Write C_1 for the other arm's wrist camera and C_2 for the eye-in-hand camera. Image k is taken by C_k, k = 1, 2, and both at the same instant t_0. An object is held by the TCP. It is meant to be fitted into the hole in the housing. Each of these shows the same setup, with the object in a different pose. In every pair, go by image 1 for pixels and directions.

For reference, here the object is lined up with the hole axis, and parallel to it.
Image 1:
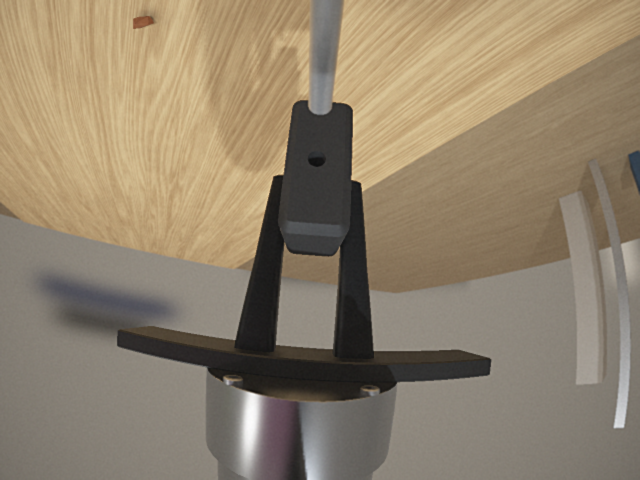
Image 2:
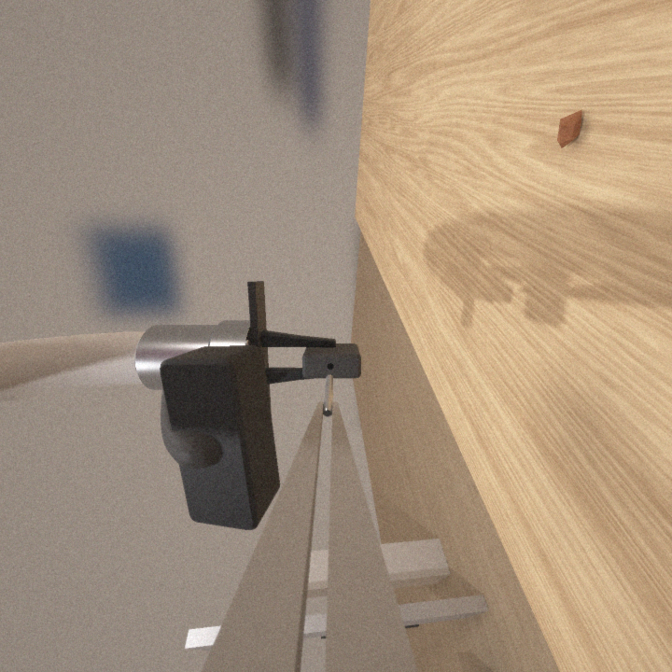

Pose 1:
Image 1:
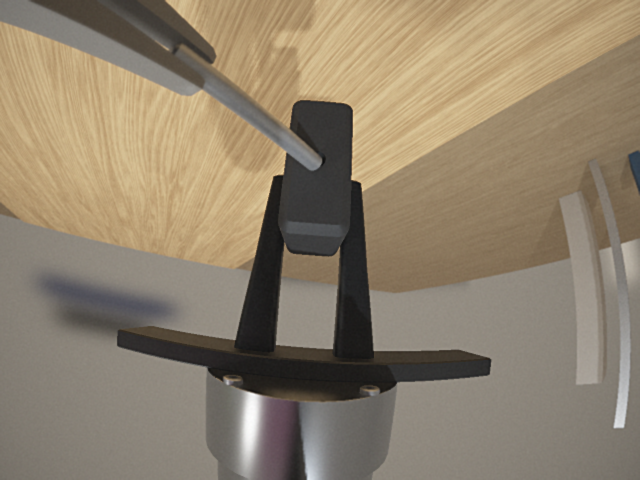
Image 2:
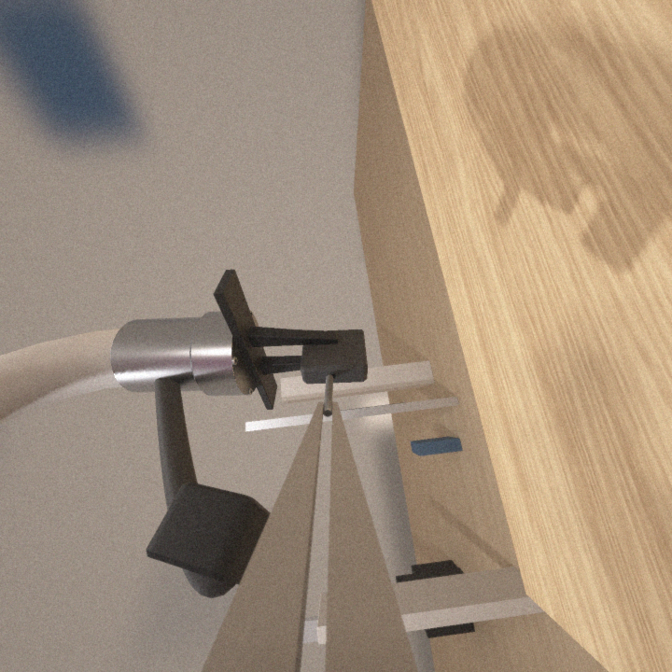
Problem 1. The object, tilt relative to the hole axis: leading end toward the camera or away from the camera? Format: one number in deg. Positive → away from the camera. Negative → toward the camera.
-2
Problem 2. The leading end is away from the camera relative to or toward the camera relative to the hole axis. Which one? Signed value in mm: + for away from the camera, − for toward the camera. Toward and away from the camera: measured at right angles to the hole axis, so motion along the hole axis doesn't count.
-2.0
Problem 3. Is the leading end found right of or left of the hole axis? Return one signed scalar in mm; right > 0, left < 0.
-0.2
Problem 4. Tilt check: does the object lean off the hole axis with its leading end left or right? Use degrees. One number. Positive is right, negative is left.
33
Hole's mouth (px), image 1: (316, 158)
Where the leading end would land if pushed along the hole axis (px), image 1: (315, 165)
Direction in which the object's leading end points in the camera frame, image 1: [0.53, 0.25, 0.81]

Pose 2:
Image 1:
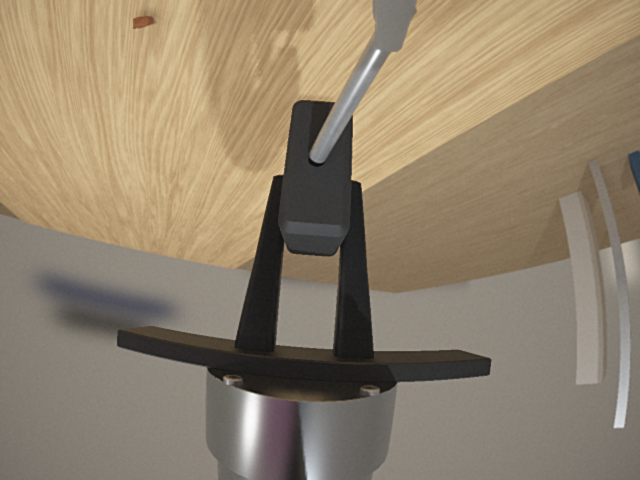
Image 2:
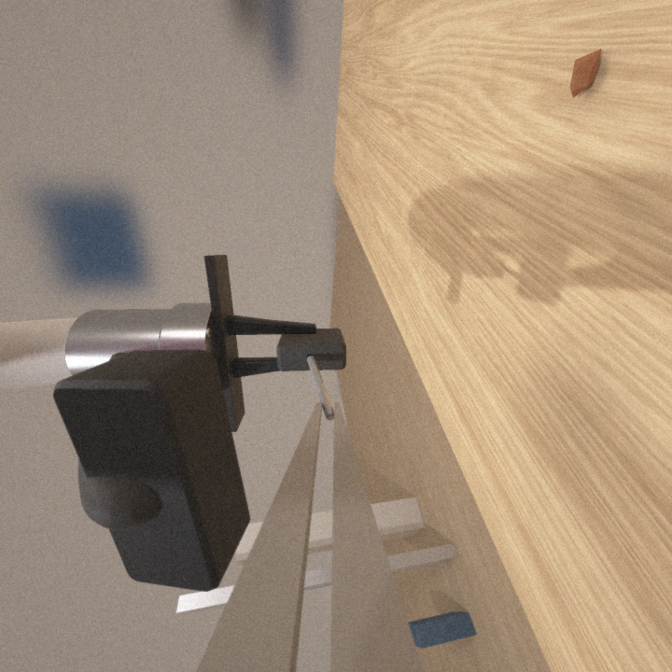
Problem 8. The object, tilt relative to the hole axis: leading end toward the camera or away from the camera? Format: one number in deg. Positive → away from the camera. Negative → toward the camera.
-13
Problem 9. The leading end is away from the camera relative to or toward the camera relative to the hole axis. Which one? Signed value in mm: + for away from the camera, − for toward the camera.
0.0
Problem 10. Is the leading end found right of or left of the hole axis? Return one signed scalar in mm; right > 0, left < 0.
0.0
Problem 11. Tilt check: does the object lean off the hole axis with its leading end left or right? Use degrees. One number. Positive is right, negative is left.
-17
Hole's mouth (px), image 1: (316, 158)
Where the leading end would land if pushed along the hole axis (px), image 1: (316, 158)
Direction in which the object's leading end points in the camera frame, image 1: [-0.32, 0.40, 0.86]

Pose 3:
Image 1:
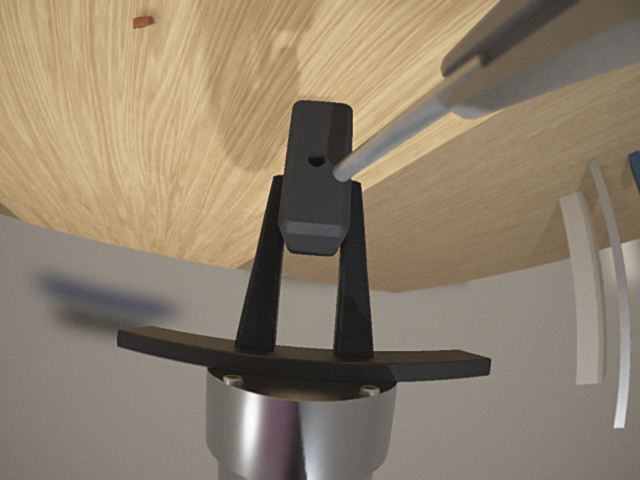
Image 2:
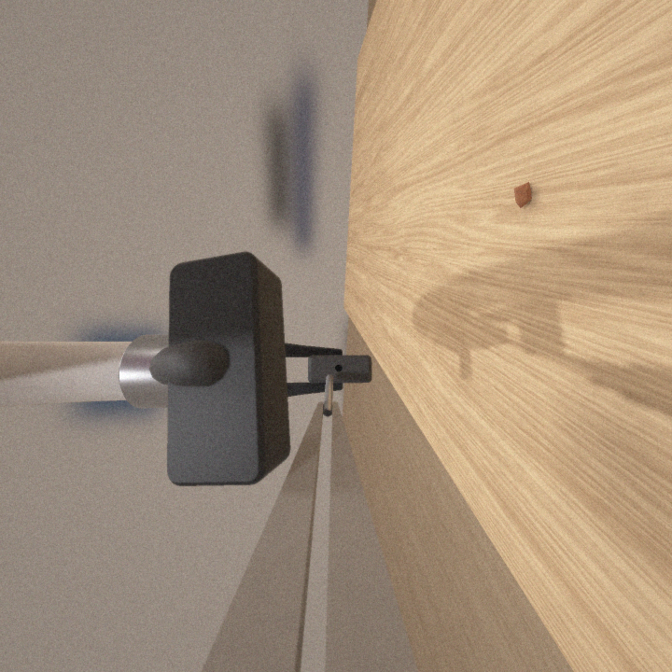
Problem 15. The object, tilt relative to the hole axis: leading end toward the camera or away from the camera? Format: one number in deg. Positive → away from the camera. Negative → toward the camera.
1
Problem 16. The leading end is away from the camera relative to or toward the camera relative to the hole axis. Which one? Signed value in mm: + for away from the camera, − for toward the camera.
-5.6
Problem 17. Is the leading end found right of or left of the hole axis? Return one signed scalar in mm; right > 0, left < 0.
6.6
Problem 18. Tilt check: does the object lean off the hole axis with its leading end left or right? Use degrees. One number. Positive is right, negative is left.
-20
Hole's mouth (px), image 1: (316, 158)
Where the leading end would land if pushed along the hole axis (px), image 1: (338, 181)
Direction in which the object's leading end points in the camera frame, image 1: [-0.36, 0.14, 0.92]
